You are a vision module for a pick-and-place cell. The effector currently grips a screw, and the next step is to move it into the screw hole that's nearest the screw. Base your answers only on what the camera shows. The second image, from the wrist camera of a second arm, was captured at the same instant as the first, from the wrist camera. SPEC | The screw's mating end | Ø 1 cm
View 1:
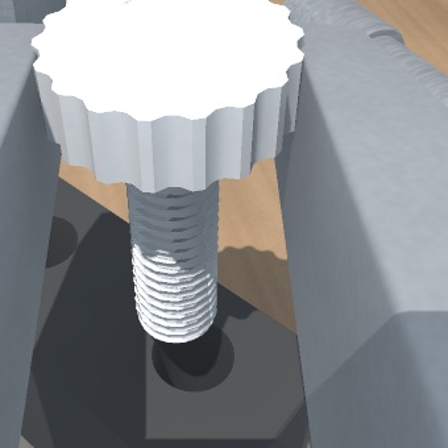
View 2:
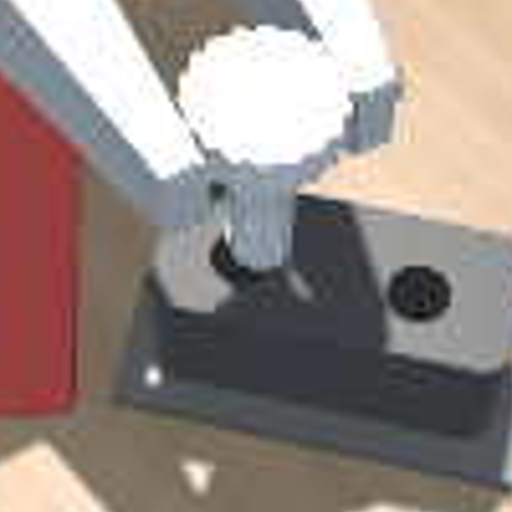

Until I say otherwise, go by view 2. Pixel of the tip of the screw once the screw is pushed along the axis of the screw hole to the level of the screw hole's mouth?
[260, 262]
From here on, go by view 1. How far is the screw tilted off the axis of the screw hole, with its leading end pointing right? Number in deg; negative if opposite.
+2
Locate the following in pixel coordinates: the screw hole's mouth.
[192, 353]
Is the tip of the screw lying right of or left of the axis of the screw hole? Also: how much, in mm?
Left, 2 mm
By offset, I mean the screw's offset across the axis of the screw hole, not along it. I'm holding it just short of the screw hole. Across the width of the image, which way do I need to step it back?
To the right.
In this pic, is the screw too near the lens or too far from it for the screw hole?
Too far
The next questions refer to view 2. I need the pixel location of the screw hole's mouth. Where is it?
[242, 257]
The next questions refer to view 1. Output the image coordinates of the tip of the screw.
[176, 310]
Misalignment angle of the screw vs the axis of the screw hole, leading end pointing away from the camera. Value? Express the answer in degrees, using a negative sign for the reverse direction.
+1
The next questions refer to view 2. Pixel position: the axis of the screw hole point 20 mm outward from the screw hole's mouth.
[239, 191]
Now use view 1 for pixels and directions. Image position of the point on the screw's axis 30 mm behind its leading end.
[170, 122]
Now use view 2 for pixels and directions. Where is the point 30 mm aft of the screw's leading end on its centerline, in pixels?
[264, 134]
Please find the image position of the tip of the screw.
[260, 244]
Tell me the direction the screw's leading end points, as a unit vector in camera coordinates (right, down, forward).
[-0.02, 0.38, 0.93]
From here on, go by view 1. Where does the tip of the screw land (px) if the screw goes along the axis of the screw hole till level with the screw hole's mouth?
[176, 338]
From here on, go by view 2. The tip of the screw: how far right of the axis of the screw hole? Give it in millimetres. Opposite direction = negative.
+3
